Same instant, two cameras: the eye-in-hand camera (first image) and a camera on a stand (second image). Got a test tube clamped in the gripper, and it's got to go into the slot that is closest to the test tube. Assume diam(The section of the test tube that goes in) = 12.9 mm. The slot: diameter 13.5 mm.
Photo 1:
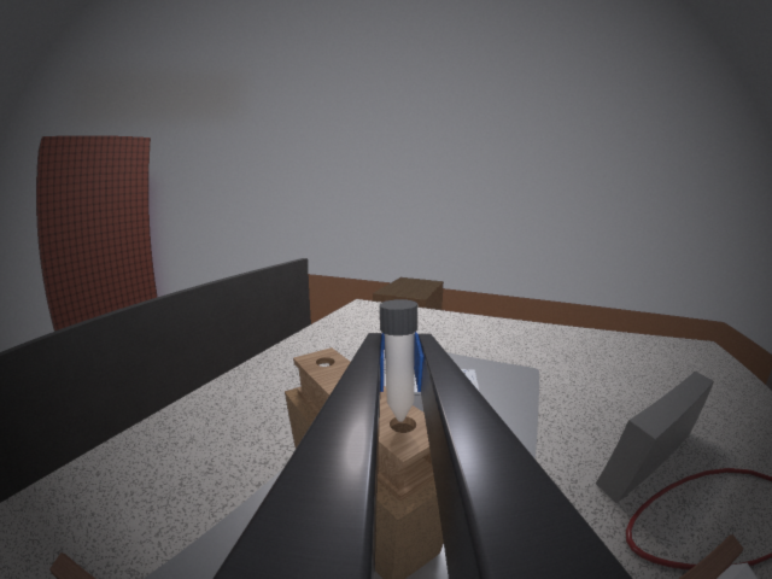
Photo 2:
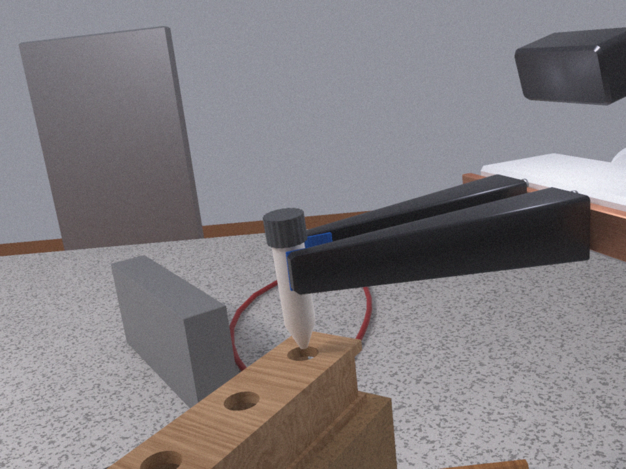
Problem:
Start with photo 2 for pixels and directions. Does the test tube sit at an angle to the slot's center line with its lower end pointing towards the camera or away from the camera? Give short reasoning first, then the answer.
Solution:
Lower end at (303, 347)
50 mm back along its center line: (286, 235)
If it were straight, that would be at (290, 233)
The difference has a component of 2.0 px towards the camera
At about 0.67 px/mm, that's 2.0 / 0.67 = 3.0 mm
Its top leans asin(3.0 / 50) = 3° that way, so its lower end points away from the camera
=> Away
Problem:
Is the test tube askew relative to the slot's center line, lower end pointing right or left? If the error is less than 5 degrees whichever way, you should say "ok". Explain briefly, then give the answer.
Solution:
Lower end at (303, 347)
50 mm back along its center line: (286, 235)
If it were straight, that would be at (290, 233)
The difference has a component of 3.8 px left
At about 2.53 px/mm, that's 3.8 / 2.53 = 1.5 mm
Its top leans asin(1.5 / 50) = 2° that way, so its lower end points right
=> ok
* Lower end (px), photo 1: (400, 419)
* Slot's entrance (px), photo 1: (402, 424)
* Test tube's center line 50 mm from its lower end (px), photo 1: (398, 324)
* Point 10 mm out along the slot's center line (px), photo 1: (403, 408)
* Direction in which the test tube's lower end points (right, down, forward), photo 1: [0.03, 0.98, 0.21]
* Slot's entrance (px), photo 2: (302, 353)
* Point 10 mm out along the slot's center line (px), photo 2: (300, 331)
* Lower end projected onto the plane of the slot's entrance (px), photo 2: (304, 354)
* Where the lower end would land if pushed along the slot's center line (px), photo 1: (400, 424)
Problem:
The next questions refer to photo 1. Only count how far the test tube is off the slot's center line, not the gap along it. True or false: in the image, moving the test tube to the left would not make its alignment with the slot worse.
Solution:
False
